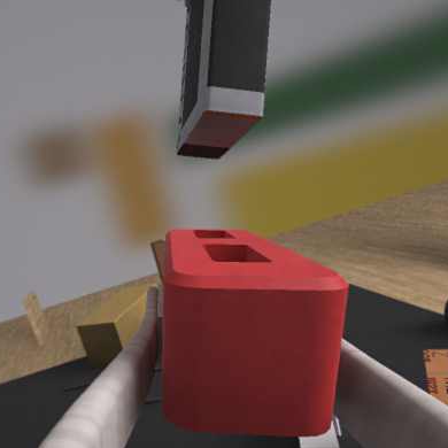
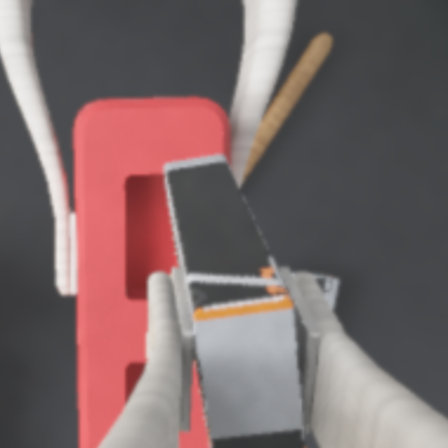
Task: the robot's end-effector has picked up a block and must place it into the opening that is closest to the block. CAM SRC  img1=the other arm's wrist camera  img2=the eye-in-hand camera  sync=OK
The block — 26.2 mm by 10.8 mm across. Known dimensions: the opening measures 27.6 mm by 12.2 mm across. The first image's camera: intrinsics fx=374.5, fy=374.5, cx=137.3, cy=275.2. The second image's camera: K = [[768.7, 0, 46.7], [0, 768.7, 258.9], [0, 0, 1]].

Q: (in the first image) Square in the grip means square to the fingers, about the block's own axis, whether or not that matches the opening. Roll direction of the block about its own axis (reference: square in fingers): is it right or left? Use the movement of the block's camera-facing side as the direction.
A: Right

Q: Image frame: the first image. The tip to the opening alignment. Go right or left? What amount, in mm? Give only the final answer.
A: Right, 5.4 mm

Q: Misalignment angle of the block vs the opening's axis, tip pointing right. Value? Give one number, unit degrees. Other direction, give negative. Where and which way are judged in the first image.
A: -1

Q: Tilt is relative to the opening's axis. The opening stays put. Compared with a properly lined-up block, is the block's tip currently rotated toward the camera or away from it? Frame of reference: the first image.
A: The tip is rotated 12° toward the camera.

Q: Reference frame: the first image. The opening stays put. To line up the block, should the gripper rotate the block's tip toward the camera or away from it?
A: Rotate the tip 12° away from the camera.

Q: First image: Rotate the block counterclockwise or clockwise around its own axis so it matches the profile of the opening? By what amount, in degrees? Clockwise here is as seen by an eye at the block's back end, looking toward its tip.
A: Clockwise, 9°

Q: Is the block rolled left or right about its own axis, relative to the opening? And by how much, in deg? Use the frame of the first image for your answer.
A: Right, 9°

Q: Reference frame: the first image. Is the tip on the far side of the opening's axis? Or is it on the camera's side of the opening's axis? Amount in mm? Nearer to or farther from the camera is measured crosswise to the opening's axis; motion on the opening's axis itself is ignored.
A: Camera's side, 7.3 mm

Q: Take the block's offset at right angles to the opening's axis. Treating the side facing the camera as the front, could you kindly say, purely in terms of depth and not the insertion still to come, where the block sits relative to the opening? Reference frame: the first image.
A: In front of it
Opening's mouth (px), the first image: [232, 251]
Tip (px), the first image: [213, 139]
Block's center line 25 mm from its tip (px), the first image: [221, 19]
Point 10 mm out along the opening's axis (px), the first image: [234, 209]
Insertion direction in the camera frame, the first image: [0.00, 0.98, 0.21]
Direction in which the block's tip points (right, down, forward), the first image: [-0.07, 1.00, 0.01]
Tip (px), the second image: [202, 227]
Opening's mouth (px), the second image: [153, 238]
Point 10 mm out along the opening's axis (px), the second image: [158, 247]
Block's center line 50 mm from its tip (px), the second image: [245, 378]
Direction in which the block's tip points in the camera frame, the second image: [0.08, -0.41, 0.91]
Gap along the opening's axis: 24.8 mm
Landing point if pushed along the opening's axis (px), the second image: [183, 207]
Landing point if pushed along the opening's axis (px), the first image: [208, 256]
